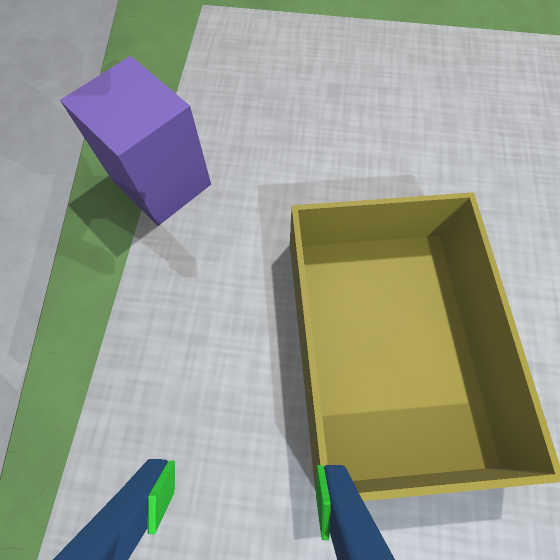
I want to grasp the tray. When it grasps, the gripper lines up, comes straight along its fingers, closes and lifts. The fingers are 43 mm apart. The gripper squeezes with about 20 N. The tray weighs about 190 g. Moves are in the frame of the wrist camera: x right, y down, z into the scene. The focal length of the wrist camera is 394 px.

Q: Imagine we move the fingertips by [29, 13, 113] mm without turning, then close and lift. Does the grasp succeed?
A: Yes

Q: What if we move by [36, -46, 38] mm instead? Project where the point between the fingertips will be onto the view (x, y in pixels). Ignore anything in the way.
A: [342, 316]

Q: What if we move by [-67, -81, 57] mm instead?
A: [106, 234]

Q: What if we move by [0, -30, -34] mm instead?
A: [232, 418]

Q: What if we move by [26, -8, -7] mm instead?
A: [333, 462]
